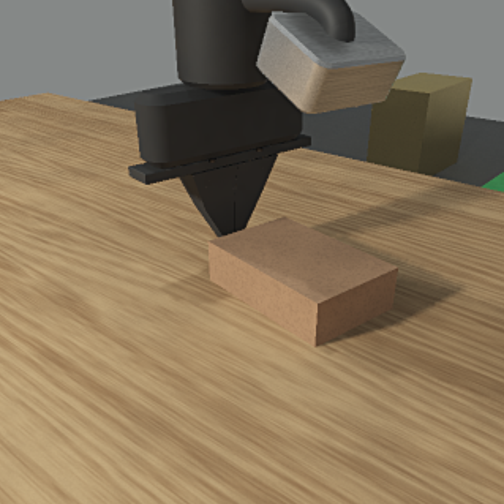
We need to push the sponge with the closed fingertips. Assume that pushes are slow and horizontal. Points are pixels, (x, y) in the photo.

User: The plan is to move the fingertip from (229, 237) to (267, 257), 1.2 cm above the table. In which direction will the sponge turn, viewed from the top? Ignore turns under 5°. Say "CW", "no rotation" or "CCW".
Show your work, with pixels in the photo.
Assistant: In the photo, it goes mostly right.
The center of mass is at (297, 274).
The push's line passes through the center of mass.
Pushing right, through the center of mass, slides it with almost no turn.
Answer: no rotation
